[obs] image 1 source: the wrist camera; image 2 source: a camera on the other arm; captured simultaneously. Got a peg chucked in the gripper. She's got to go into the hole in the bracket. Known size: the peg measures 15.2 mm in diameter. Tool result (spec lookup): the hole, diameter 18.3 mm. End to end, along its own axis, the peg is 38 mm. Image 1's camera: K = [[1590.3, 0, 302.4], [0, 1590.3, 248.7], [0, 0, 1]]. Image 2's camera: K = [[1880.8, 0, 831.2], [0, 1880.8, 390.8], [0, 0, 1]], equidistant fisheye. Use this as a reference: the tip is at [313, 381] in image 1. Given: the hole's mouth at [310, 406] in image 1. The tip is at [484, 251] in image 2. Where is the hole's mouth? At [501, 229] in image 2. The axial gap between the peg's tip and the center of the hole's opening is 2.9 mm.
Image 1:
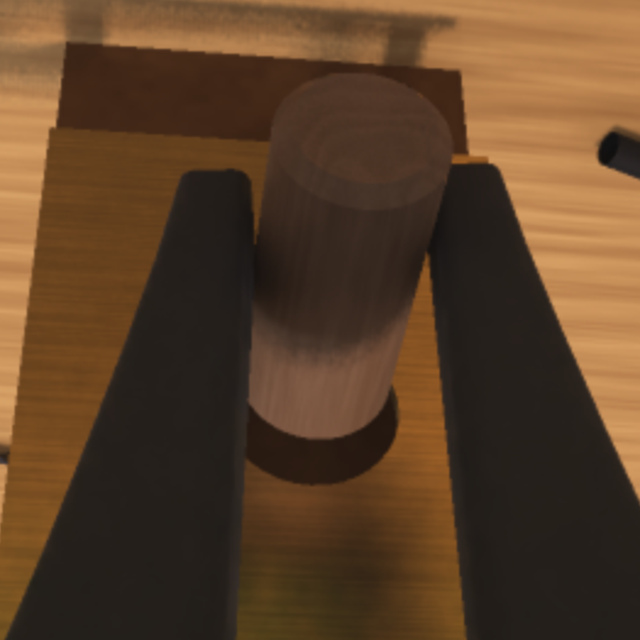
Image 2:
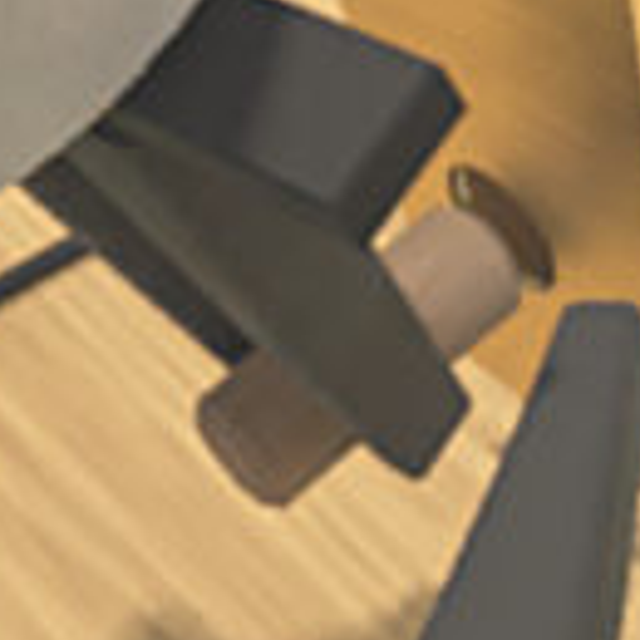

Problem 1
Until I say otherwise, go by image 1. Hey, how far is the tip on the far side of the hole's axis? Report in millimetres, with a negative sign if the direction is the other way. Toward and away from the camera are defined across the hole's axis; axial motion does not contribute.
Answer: 1
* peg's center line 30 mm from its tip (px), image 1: [352, 189]
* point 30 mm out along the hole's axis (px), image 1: [348, 220]
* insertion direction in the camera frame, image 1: [-0.11, 0.62, 0.78]
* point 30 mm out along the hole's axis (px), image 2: [303, 393]
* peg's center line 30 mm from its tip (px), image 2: [286, 416]
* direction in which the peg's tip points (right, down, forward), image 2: [0.65, -0.62, 0.45]
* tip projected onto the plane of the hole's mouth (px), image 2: [503, 236]
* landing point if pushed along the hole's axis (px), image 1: [309, 397]
